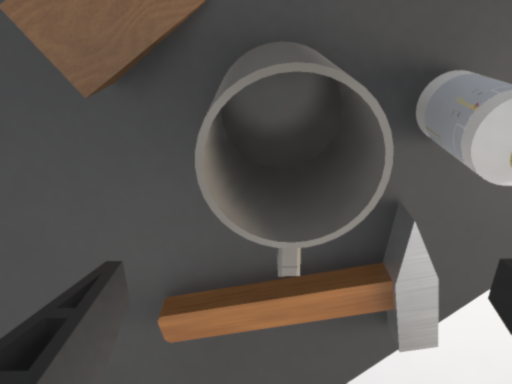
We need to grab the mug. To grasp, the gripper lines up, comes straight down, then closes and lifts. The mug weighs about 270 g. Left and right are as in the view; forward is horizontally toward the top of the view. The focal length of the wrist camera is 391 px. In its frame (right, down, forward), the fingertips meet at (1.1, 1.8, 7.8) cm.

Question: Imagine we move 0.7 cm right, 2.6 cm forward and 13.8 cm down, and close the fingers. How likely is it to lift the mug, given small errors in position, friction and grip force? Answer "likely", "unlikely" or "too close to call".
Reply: unlikely
